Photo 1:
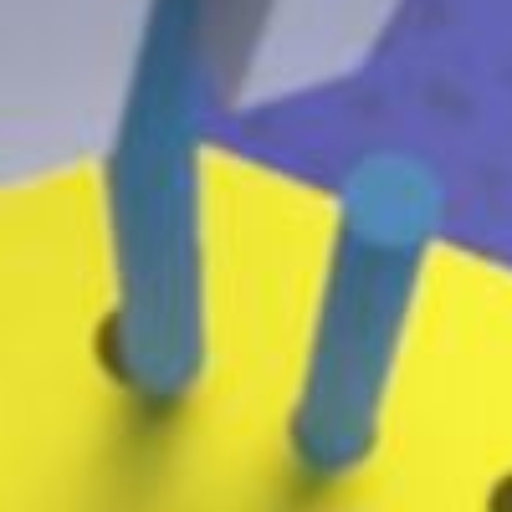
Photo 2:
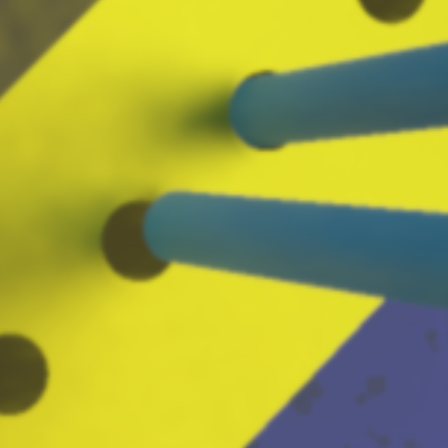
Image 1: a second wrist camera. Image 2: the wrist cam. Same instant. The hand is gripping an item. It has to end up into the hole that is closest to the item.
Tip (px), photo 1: [165, 355]
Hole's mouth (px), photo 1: [138, 343]
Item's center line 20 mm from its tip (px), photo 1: [156, 228]
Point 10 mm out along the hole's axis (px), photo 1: [140, 278]
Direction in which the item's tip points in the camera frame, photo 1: [0.00, 0.19, 0.98]
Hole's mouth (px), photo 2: [139, 241]
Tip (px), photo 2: [178, 227]
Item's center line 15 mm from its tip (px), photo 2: [286, 240]
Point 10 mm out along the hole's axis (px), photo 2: [202, 241]
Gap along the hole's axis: 1.9 mm
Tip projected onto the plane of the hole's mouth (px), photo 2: [166, 227]
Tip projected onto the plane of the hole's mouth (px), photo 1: [165, 366]

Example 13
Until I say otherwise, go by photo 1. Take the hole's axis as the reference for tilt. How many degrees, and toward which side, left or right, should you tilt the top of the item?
3 degrees, right

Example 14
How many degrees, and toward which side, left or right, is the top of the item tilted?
3 degrees, left

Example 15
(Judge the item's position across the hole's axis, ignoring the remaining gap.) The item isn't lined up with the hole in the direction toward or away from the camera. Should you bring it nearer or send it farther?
Farther

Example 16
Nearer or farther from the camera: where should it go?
farther

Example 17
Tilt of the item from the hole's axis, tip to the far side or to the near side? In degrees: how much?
3 deg to the far side

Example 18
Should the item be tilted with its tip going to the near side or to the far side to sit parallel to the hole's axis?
Near side
